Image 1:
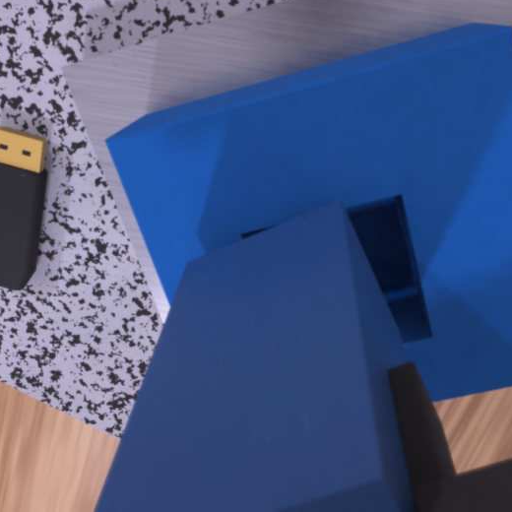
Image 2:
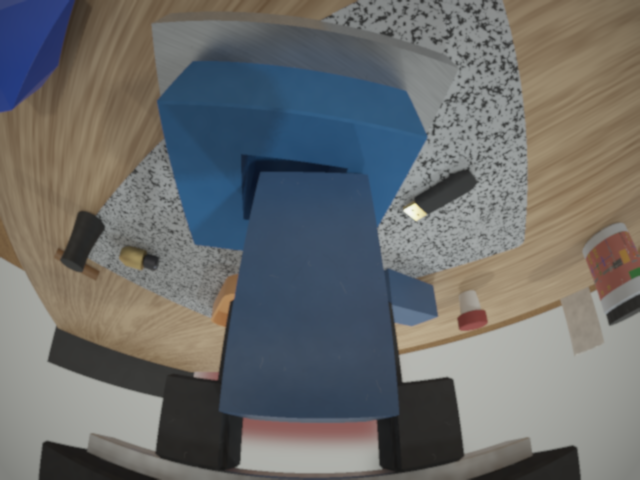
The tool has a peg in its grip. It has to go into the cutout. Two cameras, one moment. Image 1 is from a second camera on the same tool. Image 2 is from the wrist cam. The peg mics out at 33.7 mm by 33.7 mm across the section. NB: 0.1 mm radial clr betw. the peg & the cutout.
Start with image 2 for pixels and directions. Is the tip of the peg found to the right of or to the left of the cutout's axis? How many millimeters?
8.9 mm right

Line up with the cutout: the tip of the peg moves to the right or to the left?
left
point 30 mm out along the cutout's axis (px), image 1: (345, 365)

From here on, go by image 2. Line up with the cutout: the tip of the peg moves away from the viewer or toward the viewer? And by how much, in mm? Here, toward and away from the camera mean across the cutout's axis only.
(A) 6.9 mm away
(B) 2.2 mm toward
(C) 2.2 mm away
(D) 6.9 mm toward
B
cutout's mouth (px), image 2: (289, 196)
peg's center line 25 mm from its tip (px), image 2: (311, 270)

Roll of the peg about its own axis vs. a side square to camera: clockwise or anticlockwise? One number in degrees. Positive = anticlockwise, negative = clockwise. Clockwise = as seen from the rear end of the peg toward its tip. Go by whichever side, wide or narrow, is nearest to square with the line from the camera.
0.2
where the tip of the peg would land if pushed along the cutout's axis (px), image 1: (297, 290)
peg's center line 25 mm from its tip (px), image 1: (295, 374)
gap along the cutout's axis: 3.7 mm
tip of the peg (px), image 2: (313, 210)
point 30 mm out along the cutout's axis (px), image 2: (281, 272)

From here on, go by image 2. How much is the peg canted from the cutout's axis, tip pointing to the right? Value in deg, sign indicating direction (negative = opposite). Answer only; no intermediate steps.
-0.3

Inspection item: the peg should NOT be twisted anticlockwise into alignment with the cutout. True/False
True

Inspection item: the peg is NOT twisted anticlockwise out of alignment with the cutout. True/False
False
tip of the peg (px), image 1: (296, 298)
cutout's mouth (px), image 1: (339, 287)
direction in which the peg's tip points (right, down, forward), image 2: [0.01, -0.78, 0.63]

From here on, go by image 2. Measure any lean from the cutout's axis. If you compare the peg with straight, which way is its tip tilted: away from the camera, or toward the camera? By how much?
Away from the camera, 4.6 degrees

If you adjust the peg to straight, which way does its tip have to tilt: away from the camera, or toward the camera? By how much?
Toward the camera, 4.6 degrees
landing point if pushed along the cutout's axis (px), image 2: (313, 202)

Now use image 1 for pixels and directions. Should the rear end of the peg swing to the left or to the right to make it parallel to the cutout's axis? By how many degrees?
1.2° left

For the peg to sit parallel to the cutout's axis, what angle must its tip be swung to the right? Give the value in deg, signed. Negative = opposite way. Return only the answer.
1.2
